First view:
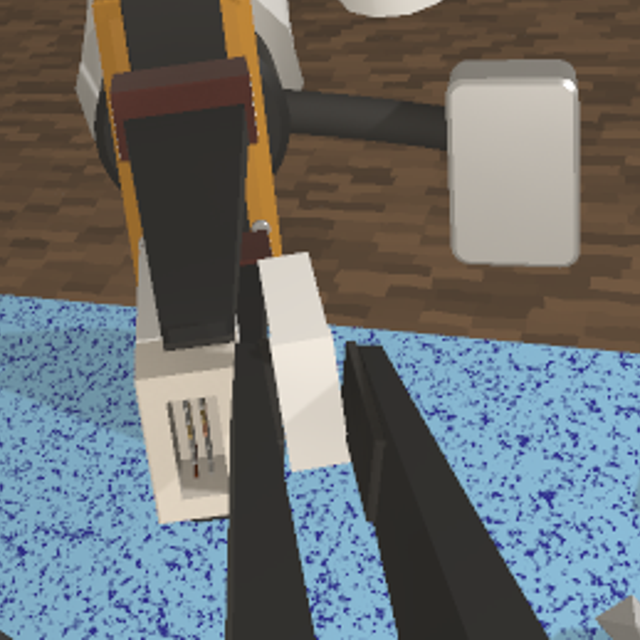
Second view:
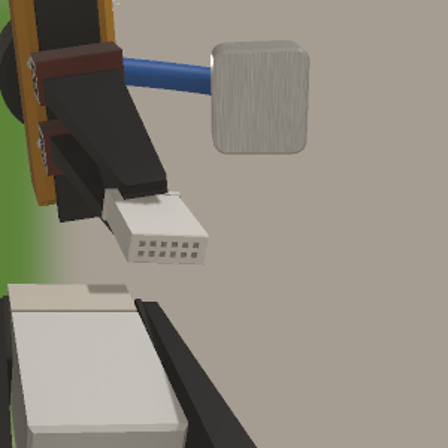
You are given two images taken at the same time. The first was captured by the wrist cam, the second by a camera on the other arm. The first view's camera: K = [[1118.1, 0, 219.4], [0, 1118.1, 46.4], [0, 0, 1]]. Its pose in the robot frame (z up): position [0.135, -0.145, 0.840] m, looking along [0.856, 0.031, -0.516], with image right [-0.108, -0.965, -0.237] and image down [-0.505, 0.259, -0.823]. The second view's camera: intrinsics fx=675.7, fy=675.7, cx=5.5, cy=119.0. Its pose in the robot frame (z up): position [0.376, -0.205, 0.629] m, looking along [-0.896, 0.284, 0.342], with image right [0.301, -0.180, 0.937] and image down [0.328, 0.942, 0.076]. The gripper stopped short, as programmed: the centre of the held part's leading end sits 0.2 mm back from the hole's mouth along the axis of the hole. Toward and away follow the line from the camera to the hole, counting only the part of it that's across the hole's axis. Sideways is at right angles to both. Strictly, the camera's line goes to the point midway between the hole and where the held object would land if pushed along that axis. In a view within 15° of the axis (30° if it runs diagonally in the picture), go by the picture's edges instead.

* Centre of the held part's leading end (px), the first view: [290, 307]
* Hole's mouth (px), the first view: [199, 448]
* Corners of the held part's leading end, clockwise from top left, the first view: [257, 259], [307, 250], [322, 354], [274, 362]
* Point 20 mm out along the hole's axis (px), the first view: [203, 540]
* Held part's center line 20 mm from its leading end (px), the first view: [307, 385]
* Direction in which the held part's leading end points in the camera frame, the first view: [-0.05, -0.30, 0.95]
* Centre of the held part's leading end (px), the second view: [168, 249]
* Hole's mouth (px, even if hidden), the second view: [63, 314]
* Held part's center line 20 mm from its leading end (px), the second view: [144, 211]
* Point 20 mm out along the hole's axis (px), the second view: [51, 270]
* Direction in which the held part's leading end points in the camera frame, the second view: [0.07, 0.30, -0.95]
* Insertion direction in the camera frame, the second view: [0.07, 0.30, -0.95]
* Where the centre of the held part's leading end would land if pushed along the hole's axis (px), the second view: [168, 249]
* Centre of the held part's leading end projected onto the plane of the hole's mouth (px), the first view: [290, 307]

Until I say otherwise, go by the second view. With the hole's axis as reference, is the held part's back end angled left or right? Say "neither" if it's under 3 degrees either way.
neither

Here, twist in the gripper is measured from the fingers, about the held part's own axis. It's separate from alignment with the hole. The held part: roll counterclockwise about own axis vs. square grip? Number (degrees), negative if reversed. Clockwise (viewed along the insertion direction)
12

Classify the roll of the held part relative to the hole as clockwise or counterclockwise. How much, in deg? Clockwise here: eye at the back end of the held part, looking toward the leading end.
Counterclockwise, 2 degrees

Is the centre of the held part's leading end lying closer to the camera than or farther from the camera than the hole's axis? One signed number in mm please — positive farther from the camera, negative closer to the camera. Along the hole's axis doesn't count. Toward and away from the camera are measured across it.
-5.3

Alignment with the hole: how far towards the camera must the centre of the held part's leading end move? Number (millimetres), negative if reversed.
-5.3

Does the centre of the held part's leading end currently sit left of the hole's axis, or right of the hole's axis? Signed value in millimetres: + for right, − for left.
27.9

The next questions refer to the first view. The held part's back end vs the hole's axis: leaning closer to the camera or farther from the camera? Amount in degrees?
0 degrees

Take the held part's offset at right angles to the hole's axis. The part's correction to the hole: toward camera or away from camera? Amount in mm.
Away from camera, 23.0 mm.

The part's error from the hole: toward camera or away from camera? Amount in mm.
Toward camera, 23.0 mm.
